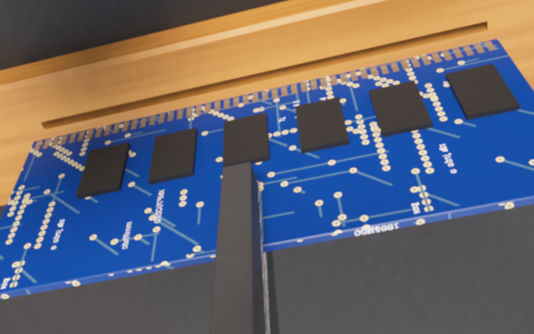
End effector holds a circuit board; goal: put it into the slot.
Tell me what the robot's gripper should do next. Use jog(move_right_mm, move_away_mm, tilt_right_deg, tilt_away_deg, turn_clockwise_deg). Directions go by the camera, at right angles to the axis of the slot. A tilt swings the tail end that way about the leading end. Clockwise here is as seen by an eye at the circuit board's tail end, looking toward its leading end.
jog(0.1, 0.1, 0, 0, 0)
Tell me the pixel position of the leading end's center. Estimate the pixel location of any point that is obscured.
(252, 95)
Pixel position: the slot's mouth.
(252, 78)
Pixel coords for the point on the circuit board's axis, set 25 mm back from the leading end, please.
(254, 171)
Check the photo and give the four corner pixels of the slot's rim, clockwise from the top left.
(49, 120), (476, 23), (476, 32), (53, 127)
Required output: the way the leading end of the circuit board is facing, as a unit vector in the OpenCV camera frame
[0.00, -0.64, 0.77]
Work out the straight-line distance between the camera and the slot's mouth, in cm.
13.6 cm
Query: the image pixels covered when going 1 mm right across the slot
4.7
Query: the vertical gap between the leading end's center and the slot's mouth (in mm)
7.0 mm
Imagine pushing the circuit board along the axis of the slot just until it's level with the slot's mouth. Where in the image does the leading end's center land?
(251, 78)
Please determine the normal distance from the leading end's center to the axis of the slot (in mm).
0.1 mm
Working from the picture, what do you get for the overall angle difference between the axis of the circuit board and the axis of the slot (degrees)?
0°
